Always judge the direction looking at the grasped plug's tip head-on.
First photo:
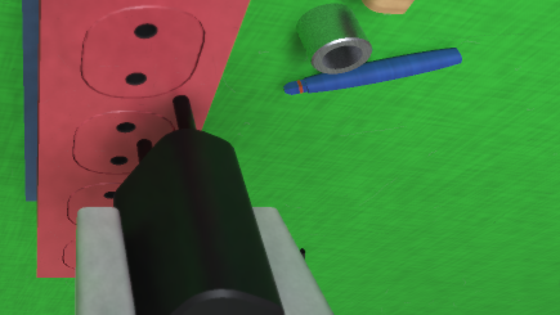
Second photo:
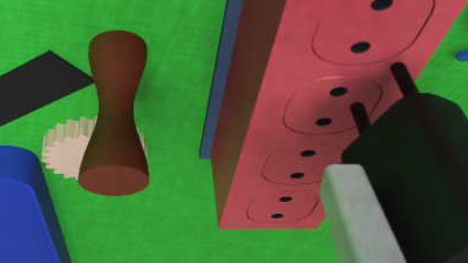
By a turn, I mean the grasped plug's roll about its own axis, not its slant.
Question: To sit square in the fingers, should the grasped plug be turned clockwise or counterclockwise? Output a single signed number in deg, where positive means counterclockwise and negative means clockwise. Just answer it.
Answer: -24.8
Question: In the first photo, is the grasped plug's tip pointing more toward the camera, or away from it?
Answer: Away
